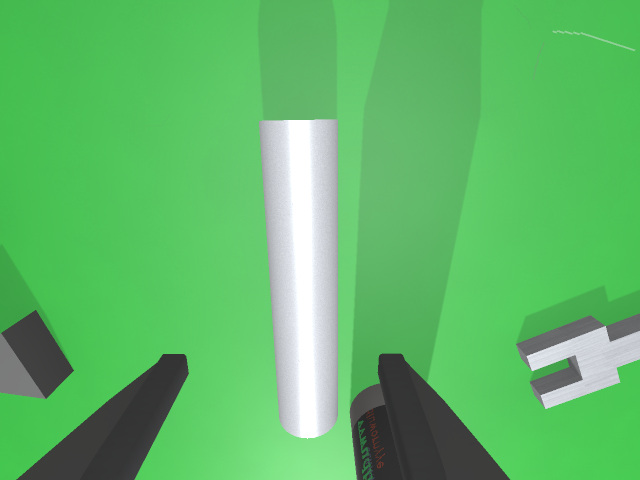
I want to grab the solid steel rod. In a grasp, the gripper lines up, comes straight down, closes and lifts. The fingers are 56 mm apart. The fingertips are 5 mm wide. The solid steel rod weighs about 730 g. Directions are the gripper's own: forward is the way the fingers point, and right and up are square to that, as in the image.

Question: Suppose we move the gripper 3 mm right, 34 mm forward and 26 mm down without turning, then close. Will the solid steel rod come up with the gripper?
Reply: No.
